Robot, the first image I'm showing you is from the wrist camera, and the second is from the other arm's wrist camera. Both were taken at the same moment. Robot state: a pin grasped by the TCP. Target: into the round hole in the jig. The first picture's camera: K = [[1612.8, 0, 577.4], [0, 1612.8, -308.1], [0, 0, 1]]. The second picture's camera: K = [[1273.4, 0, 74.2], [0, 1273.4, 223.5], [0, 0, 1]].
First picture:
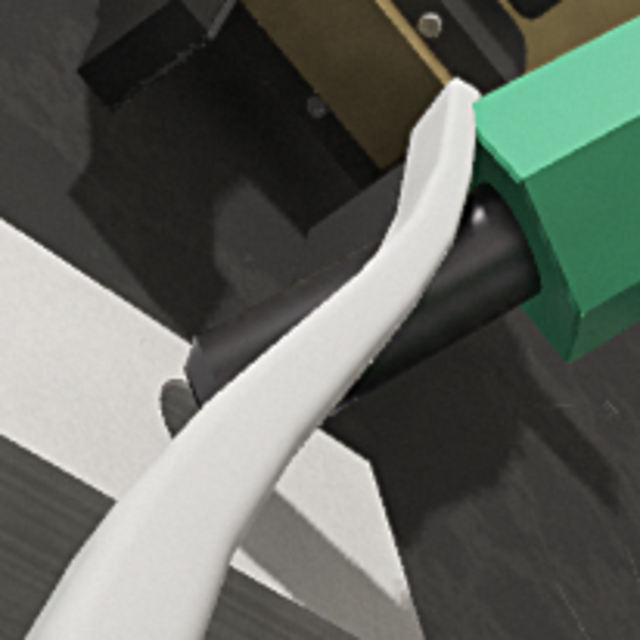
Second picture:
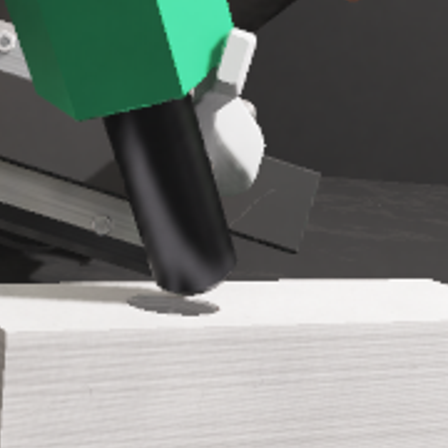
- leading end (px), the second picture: [198, 279]
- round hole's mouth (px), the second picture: [172, 304]
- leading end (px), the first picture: [201, 410]
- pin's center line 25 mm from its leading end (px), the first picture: [427, 284]
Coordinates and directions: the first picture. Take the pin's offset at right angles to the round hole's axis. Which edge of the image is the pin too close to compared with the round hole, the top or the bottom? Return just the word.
top
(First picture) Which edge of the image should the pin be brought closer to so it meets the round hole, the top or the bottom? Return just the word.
bottom
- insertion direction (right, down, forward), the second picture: [-0.07, 0.99, 0.15]
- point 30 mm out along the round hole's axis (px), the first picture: [430, 236]
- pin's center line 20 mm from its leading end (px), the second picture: [164, 165]
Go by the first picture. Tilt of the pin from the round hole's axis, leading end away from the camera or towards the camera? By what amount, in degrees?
26 degrees towards
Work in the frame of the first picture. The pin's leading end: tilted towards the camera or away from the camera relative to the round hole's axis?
towards
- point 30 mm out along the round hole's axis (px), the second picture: [189, 103]
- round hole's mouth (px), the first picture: [208, 437]
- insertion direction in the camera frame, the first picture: [-0.74, 0.67, -0.03]
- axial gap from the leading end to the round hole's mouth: 3.3 mm
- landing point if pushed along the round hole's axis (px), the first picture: [176, 434]
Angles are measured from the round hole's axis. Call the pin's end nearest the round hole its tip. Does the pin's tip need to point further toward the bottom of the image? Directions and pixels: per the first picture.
Yes
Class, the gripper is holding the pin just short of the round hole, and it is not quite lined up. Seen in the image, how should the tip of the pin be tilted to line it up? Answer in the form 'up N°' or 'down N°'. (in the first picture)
down 14°
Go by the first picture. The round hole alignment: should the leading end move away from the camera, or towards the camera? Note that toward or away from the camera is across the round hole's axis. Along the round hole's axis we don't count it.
away
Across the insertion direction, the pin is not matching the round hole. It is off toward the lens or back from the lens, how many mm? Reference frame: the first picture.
Toward the lens, 5.2 mm.
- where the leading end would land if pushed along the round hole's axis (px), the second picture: [196, 300]
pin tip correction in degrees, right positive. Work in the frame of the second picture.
-19
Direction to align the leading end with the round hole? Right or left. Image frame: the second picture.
left
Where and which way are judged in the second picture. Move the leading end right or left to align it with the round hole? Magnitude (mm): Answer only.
3.5 mm left
